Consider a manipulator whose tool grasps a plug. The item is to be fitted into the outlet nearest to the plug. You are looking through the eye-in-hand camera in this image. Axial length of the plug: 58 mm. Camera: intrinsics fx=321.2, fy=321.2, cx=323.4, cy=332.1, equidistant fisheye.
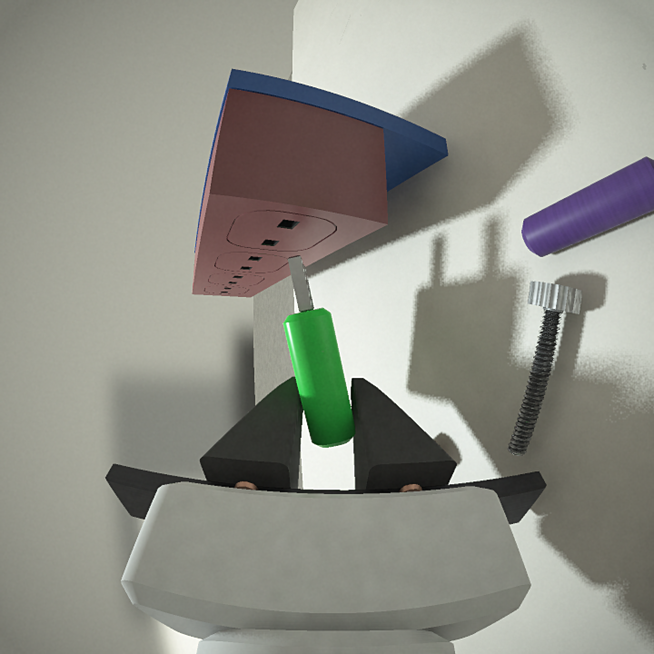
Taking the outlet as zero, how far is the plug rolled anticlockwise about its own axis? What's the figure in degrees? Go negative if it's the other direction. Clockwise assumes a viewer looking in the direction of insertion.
24.5

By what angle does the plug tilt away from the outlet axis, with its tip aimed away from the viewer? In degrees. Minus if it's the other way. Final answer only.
-4.3

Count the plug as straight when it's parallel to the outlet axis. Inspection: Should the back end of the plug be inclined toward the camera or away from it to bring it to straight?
The back end should be inclined 4.3° toward the camera.
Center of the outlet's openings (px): (278, 234)
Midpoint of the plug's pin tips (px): (297, 262)
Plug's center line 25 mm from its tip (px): (312, 333)
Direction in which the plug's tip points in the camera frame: [-0.21, -0.97, -0.08]
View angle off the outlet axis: 71.7°
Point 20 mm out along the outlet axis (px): (275, 291)
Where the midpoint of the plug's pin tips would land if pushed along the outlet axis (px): (298, 235)
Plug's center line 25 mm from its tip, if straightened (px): (295, 335)
